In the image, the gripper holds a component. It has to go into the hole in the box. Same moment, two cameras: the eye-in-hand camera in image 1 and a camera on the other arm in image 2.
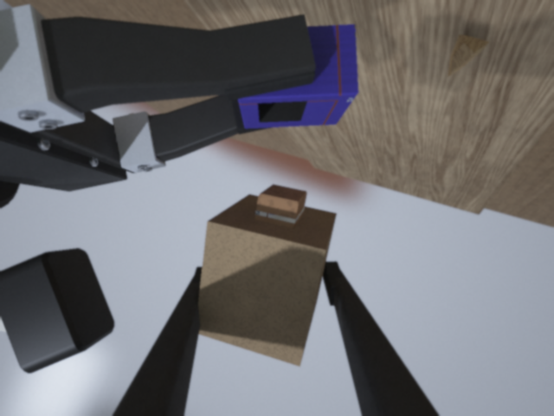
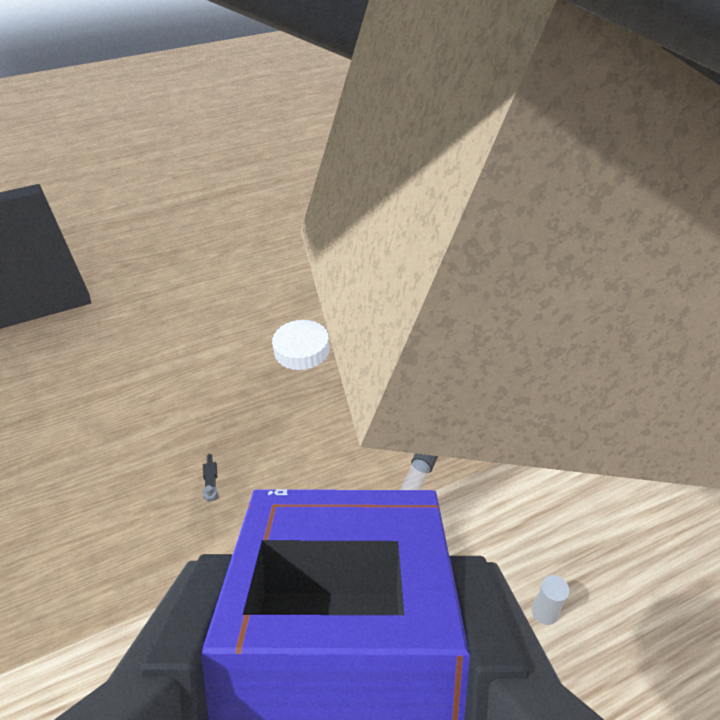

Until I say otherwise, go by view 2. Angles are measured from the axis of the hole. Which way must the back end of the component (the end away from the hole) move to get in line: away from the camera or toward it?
Away from the camera

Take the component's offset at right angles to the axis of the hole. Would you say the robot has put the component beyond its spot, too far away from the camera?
Yes

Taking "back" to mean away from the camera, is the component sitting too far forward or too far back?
too far back

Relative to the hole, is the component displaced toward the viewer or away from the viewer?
Away from the viewer

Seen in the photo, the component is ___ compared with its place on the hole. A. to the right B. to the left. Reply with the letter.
A

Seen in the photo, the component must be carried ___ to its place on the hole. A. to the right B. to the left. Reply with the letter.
B

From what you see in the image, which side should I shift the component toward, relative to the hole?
The left

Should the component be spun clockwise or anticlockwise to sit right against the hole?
clockwise

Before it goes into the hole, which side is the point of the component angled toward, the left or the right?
It's angled toward the left.

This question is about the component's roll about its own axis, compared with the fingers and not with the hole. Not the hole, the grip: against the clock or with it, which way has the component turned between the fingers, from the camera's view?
against

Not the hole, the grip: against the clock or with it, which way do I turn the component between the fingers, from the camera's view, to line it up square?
with

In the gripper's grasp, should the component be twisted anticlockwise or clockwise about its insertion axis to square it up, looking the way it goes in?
Clockwise
